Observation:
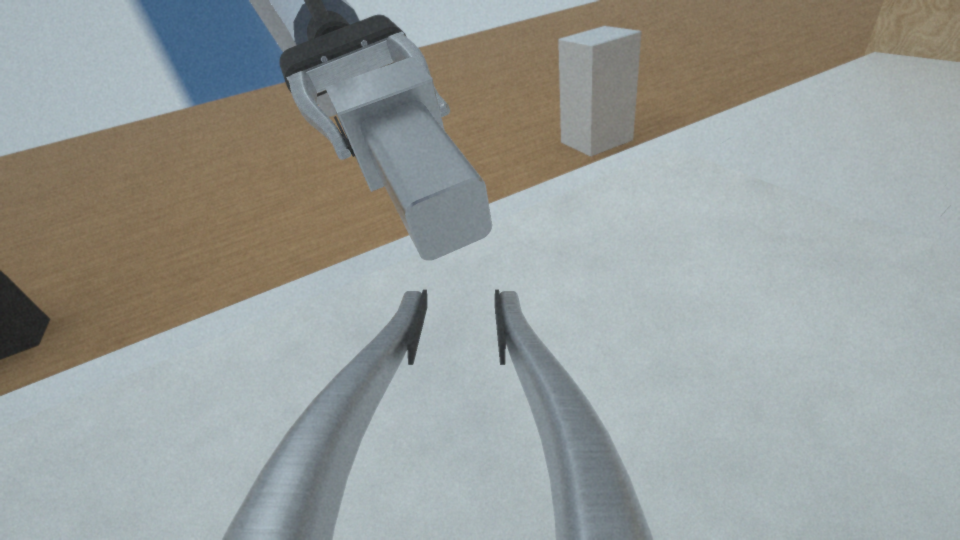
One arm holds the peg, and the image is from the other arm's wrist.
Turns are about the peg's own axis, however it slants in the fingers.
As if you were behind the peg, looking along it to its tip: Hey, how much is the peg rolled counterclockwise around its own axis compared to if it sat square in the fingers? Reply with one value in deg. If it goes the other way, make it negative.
+2
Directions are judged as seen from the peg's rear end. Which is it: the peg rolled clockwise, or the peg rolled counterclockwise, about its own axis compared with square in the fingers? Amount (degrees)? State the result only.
2° counterclockwise
